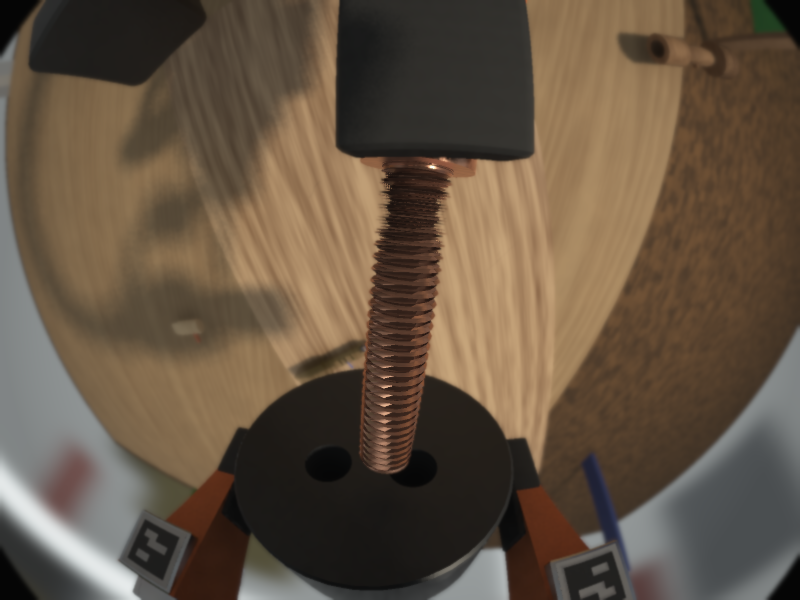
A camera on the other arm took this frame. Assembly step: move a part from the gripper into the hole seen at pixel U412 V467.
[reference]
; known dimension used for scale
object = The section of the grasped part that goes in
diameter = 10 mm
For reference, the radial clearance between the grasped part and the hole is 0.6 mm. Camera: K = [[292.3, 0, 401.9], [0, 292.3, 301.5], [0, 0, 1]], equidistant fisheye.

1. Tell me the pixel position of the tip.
[384, 456]
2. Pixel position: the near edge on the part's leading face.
[384, 474]
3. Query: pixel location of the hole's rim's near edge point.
[413, 487]
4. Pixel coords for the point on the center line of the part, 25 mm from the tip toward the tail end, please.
[397, 344]
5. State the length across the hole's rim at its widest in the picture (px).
49
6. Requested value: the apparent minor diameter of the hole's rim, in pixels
39
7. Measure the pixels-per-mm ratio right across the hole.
4.4
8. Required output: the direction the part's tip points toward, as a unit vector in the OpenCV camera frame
[-0.11, 0.95, 0.30]
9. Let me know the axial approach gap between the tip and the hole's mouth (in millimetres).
9.6
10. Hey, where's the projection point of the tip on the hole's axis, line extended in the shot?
[413, 441]
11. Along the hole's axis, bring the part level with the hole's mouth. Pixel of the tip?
[386, 480]
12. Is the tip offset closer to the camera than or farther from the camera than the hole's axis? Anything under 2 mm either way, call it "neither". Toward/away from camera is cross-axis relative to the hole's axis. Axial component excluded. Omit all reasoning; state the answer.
closer
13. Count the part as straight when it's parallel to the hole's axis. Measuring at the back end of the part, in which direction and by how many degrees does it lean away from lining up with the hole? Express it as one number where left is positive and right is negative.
-6.6°
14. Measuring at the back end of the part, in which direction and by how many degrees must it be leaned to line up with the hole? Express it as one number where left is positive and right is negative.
+6.6°
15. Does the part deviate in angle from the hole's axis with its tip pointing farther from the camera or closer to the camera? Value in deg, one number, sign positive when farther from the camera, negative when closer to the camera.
-5.9
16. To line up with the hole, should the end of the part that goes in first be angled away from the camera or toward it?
away
